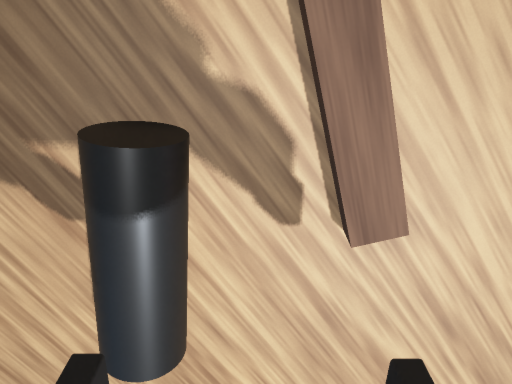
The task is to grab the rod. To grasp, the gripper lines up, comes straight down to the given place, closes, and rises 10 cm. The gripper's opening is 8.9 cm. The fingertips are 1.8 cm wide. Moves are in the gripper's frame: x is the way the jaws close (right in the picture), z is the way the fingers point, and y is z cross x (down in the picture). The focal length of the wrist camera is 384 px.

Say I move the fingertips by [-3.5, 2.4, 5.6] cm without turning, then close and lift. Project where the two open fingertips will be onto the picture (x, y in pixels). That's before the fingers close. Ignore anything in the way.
[81, 317] and [267, 320]

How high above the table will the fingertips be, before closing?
2.1 cm

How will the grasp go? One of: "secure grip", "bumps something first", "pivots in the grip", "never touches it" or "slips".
secure grip

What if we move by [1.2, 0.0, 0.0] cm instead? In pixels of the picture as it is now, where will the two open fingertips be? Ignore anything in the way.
[145, 378] and [420, 382]

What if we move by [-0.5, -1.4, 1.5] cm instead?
[104, 313] and [363, 317]

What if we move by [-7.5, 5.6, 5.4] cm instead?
[12, 368] and [188, 371]

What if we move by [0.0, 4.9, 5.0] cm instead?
[157, 366] and [338, 369]

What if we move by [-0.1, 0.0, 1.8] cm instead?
[123, 337] and [367, 341]

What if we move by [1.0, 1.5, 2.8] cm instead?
[163, 348] and [383, 351]
